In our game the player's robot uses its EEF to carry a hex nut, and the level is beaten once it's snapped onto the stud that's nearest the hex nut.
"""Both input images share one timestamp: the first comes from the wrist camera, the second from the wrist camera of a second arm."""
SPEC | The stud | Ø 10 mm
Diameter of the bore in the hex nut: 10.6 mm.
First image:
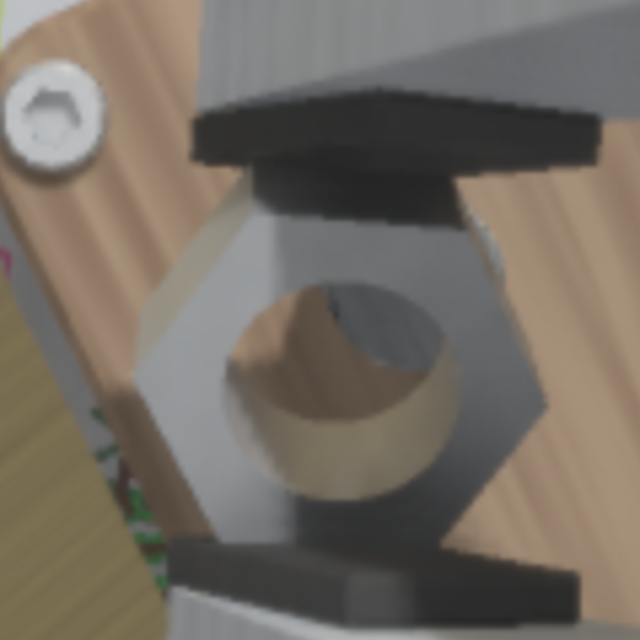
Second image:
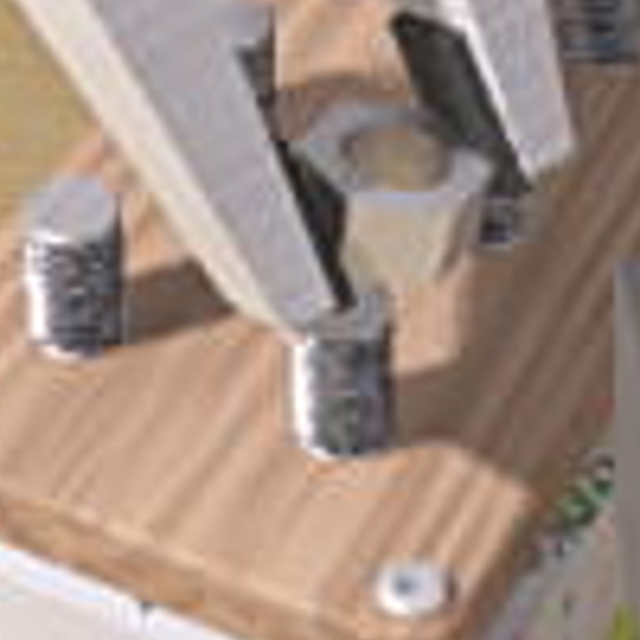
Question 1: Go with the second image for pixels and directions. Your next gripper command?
Swing the hex nut's back end 10 deg left and 8 deg towards the camera, pivoting on its leading end. Move the hex nut 2.9 mm left and 3.8 mm away from the camera. Then slide it straight on.
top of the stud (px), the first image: (417, 284)
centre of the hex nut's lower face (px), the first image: (336, 322)
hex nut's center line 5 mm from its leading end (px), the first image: (339, 362)
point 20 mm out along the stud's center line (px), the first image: (448, 347)
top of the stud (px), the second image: (345, 306)
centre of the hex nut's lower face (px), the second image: (377, 231)
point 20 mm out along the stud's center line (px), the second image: (347, 151)
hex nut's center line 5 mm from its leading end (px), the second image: (388, 188)
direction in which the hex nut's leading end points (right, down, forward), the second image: [-0.20, 0.84, 0.50]
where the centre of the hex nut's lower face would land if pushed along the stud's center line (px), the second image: (375, 336)
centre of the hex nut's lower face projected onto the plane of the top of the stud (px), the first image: (327, 282)
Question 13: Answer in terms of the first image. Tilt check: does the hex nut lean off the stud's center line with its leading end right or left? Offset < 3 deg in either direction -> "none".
none
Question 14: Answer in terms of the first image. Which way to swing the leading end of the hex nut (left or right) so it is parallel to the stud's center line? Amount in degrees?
0 deg
